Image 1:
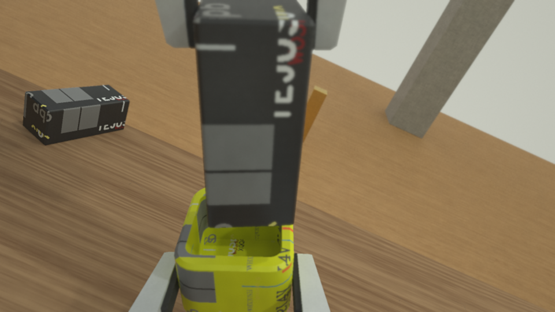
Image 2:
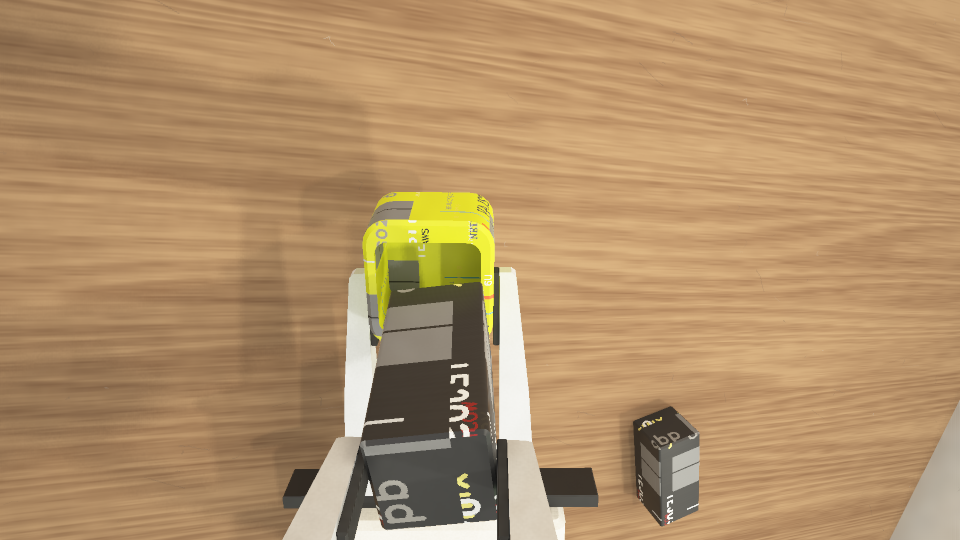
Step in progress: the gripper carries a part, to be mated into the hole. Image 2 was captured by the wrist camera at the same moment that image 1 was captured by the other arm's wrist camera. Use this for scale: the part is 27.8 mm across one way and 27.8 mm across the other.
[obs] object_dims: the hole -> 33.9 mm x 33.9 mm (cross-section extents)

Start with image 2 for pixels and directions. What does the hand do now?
Roll the part 7° clockwise, as seen from its rear end. Move the part 5.7 mm left and 3.2 mm closer to the camera. Then slide it straight in.

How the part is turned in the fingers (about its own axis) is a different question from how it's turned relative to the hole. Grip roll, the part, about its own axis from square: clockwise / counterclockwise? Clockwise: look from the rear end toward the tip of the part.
Counterclockwise
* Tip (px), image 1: x=249, y=200
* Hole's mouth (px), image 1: x=237, y=222
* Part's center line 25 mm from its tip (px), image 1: x=250, y=139
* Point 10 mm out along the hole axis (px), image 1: x=236, y=201
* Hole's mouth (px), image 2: x=428, y=290
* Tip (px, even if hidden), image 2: x=442, y=323
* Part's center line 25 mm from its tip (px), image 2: x=439, y=373
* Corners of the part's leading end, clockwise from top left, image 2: x=393, y=291, x=479, y=282, x=488, y=353, x=407, y=361
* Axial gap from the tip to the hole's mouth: 14.0 mm
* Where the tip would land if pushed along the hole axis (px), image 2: x=444, y=300
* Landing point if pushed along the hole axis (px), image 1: x=250, y=230
